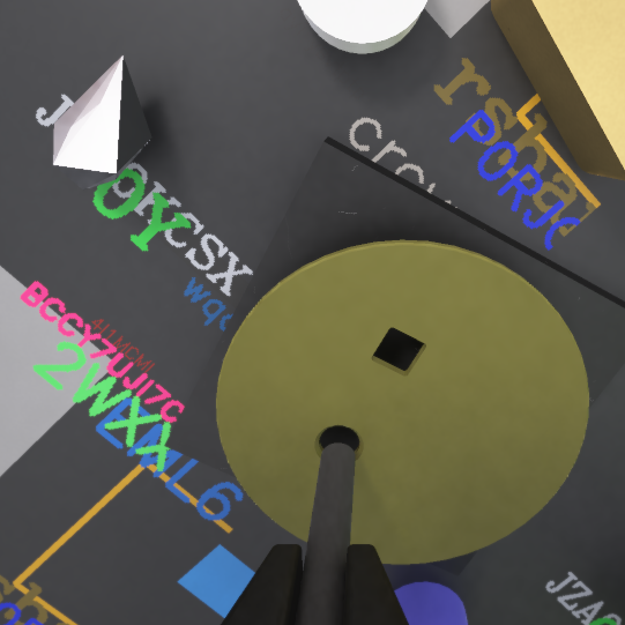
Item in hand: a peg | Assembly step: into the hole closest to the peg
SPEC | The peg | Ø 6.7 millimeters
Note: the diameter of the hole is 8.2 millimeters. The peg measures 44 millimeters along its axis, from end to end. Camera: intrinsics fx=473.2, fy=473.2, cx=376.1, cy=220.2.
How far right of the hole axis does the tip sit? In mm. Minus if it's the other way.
0.1
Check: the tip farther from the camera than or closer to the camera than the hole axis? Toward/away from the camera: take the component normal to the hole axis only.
Farther
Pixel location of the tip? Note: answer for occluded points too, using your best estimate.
(338, 455)
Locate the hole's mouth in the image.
(339, 445)
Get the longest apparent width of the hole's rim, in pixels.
41
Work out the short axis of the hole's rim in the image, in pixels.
34
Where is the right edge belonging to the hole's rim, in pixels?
(359, 447)
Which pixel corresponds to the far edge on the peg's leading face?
(337, 466)
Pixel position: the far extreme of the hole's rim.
(337, 462)
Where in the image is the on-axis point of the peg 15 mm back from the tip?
(331, 522)
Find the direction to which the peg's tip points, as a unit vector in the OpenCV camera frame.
[0.00, -0.26, 0.97]
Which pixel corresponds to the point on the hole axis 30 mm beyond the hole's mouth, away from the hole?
(322, 602)
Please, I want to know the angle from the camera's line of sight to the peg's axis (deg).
42
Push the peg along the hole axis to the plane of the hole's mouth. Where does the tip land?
(339, 448)
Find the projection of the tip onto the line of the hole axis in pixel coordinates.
(338, 452)
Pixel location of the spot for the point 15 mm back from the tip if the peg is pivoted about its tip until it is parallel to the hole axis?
(331, 522)
